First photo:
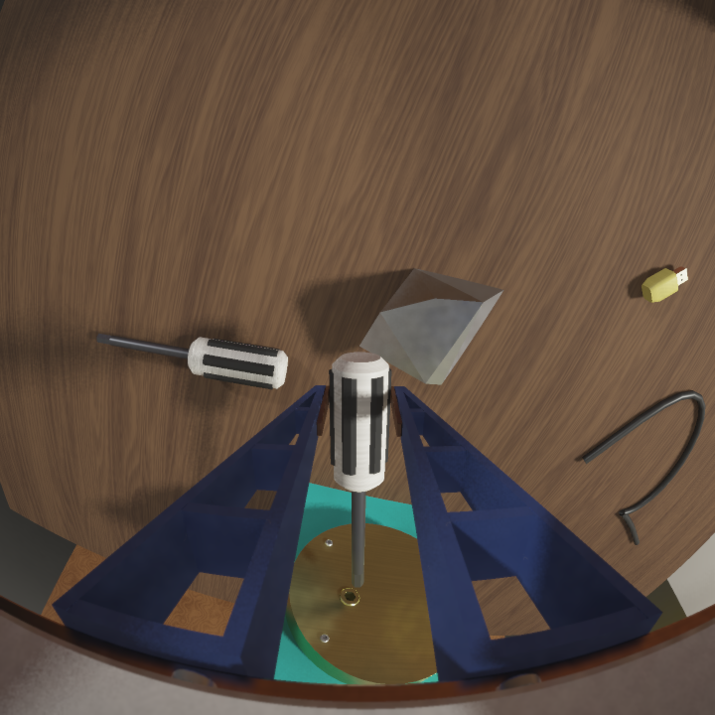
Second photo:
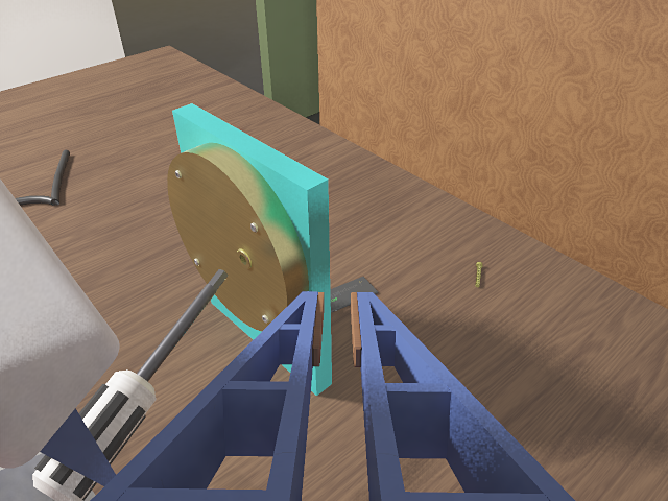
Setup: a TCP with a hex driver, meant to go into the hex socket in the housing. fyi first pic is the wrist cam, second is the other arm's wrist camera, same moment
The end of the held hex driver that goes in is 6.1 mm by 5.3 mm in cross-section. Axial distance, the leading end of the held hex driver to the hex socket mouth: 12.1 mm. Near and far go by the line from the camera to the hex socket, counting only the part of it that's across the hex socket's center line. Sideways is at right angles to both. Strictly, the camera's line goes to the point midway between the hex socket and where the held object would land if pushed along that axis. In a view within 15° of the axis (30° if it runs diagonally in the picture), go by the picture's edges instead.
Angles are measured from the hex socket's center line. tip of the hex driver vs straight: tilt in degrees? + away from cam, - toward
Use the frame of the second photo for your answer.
+4°
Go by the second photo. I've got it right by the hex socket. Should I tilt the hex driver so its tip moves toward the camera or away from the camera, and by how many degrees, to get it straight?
Tip toward the camera, 4°
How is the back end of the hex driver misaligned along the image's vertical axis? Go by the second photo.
Tilted down
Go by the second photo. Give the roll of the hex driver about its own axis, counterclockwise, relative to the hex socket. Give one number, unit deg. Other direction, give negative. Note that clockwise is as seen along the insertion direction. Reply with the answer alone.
-3
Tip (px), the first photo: (357, 583)
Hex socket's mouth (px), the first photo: (350, 596)
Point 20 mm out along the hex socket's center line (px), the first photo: (362, 578)
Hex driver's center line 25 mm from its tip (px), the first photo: (358, 549)
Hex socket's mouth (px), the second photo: (243, 259)
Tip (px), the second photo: (223, 272)
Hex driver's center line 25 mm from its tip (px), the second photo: (193, 312)
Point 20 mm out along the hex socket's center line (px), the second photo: (209, 278)
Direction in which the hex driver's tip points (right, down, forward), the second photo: [0.46, -0.71, 0.53]
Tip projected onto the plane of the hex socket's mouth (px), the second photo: (243, 261)
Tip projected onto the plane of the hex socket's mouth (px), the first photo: (350, 594)
